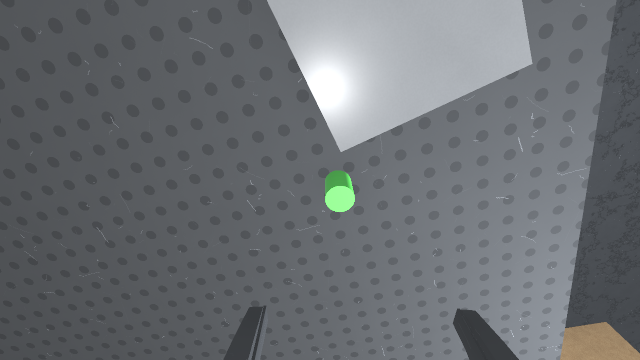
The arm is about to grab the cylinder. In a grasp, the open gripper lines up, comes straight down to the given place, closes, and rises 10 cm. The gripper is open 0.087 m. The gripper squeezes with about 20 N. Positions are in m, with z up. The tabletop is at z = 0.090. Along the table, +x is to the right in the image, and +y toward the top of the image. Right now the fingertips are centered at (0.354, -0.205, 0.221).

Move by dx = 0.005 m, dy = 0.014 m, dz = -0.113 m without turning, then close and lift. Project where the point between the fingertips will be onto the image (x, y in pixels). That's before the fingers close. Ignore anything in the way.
(349, 183)

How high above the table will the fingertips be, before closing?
0.018 m

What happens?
It's held firmly, and lifts cleanly.
